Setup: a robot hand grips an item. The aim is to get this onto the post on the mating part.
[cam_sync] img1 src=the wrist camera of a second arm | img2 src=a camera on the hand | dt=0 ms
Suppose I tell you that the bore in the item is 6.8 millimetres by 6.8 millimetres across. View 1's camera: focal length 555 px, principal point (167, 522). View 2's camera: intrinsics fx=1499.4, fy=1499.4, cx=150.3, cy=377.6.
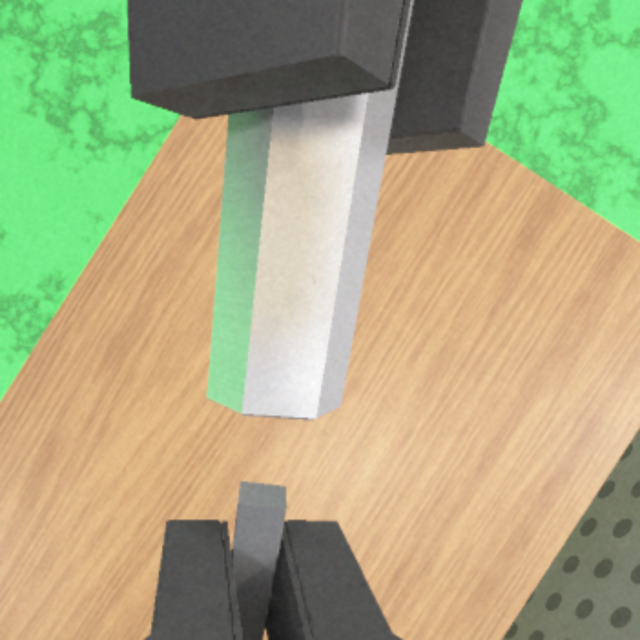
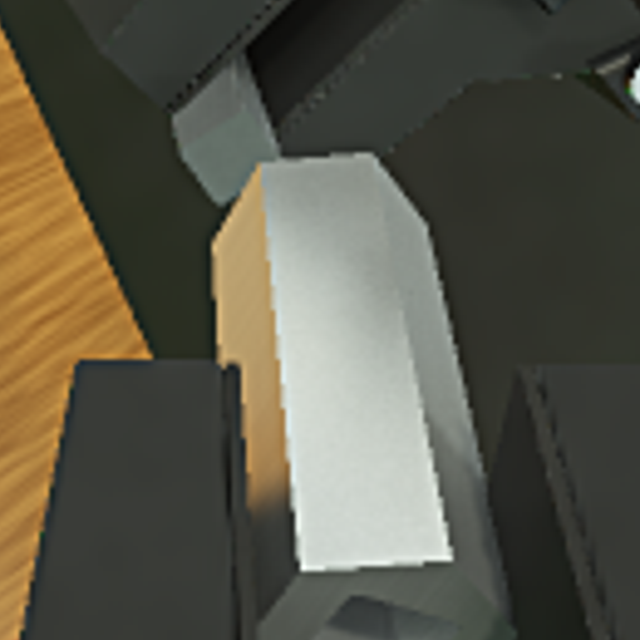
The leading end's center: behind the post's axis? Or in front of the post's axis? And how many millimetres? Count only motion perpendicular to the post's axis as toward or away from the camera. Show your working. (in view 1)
View 1: leading end at (273, 404), post at (262, 494)
View 2: leading end at (318, 231), post at (232, 158)
Let g be the gap along the axis, d the offset away from view 1's camera, and s the offset to the right in view 1
s ≈ -0.4 mm
In view 1 it looks 10.3 mm out along the axis: 0.88 g + 0.48 d = 10.3
In view 2 it looks 4.3 mm across the axis (right is positive): -0.97 d - 0.22 s = 4.3
Solving: g = 14.1 mm, d = -4.3 mm
Answer: 4.3 mm in front
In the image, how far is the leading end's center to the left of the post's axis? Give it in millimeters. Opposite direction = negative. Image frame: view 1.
0.4
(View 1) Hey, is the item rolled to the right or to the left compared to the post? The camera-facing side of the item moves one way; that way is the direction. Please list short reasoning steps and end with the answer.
Across its leading end, its midline runs from (223, 408) to (318, 401)
Matched to the post, that would run from (215, 400) to (331, 409)
So it's rolled about 34° to the right
Answer: Right
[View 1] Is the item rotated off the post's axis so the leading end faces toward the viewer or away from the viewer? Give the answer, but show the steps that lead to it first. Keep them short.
If it were straight, the item would be seen about 70° from end-on
It's seen about 78° from end-on
Its back end leans 78 - 70 = 8° away from the viewer, so its leading end points toward the viewer
Answer: Toward
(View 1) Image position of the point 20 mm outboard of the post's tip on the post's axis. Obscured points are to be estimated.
(285, 343)
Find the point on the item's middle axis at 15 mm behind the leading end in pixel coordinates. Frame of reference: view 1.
(291, 259)
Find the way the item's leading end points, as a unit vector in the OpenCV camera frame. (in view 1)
[-0.05, 0.91, 0.42]
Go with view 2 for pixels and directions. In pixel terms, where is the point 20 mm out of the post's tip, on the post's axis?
(277, 303)
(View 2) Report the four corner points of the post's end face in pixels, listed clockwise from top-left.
(177, 151), (246, 108), (286, 166), (218, 207)
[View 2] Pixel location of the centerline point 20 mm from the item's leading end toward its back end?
(346, 429)
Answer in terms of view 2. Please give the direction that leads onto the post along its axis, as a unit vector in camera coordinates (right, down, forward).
[-0.11, -0.61, 0.78]
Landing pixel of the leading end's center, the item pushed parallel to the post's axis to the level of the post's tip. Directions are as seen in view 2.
(282, 135)
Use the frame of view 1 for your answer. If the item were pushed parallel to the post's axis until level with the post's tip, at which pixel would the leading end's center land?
(257, 510)
